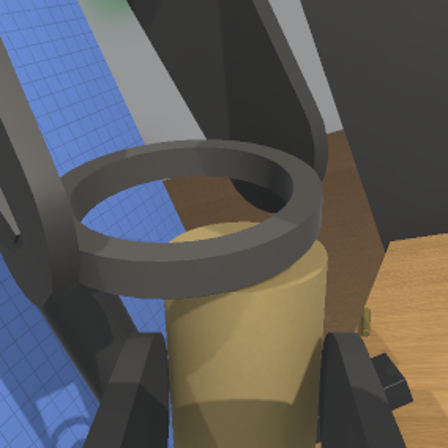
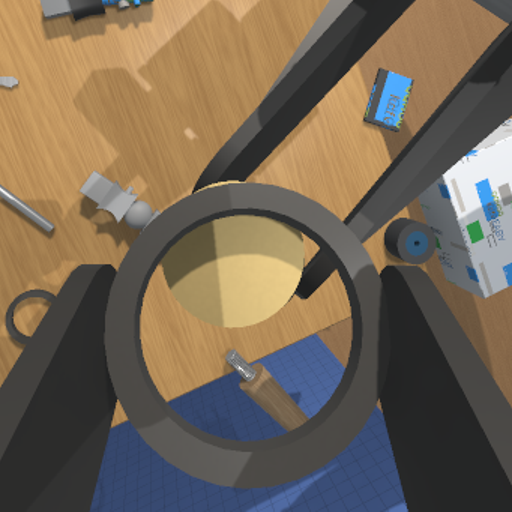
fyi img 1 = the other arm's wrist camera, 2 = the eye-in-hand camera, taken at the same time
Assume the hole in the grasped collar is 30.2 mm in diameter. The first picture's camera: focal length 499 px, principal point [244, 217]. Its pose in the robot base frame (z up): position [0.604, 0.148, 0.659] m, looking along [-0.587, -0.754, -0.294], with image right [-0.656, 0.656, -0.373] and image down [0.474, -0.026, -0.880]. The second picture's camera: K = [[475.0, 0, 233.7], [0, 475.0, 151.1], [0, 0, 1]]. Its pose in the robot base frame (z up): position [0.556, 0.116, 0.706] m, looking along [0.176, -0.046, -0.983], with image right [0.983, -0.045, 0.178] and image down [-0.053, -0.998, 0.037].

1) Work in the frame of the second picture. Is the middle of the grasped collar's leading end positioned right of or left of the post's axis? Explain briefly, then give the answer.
Leading end at [246, 320], post at [232, 251]
Gap along the axis ≈ 2.6 mm
Pushed straight on, it lands at [247, 318]
Its miss has a component of 15.5 px right
Scale that way ≈ 6.64 px/mm
Offset = 15.5 / 6.64 = 2.3 mm
Final answer: Right
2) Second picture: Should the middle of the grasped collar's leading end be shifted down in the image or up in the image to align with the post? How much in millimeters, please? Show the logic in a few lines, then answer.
Leading end at [246, 320], post at [232, 251]
Gap along the axis ≈ 2.6 mm
Pushed straight on, it lands at [247, 318]
Its miss has a component of 66.8 px down in the image
Scale that way ≈ 6.91 px/mm
Offset = 66.8 / 6.91 = 9.7 mm
Final answer: 9.7 mm up
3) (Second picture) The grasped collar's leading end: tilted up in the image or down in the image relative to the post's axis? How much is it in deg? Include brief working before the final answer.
Leading end at [246, 320]
10 mm back along its center line: [251, 321]
If it were straight, that would be at [242, 328]
The difference has a component of 6.8 px up in the image
At about 8.67 px/mm, that's 6.8 / 8.67 = 0.8 mm
Its rear end leans asin(0.8 / 10) = 5° that way, so its leading end points down in the image
Final answer: 5° down
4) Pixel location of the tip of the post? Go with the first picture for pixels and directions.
[244, 251]
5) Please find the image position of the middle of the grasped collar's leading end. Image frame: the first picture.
[186, 218]
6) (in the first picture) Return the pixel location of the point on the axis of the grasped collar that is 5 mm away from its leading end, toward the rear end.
[183, 186]
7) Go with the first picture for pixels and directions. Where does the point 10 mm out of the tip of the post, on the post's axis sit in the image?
[244, 179]
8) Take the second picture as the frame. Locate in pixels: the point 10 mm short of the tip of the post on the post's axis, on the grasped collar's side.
[225, 248]
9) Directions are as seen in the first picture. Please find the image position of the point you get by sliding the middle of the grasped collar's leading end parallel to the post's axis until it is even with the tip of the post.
[187, 235]
